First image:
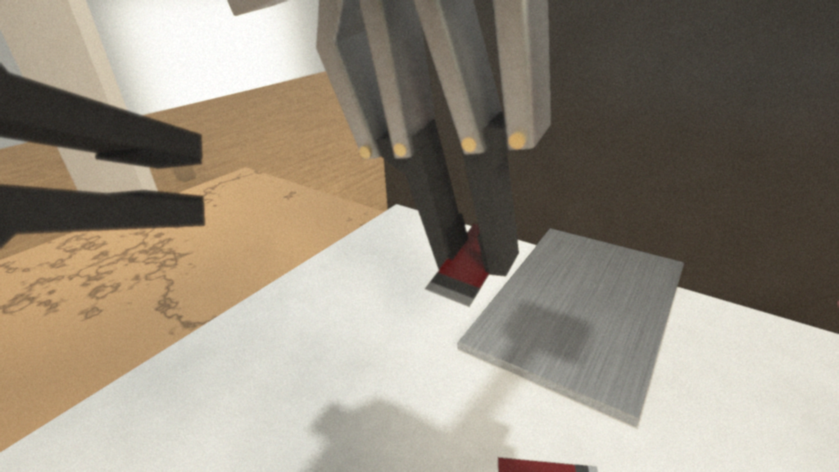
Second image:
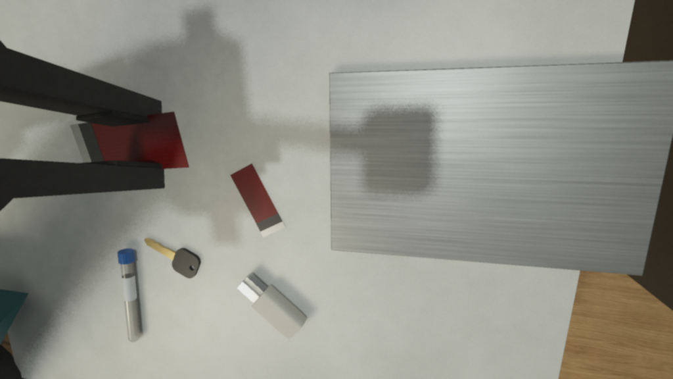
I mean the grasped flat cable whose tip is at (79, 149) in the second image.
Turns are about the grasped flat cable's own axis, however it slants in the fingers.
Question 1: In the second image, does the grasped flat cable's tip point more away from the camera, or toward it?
away

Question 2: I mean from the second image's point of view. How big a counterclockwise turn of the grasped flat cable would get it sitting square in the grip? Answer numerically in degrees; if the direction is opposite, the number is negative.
-18.3

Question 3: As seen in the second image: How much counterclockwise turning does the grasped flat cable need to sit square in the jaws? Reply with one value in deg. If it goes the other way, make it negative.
-18.3
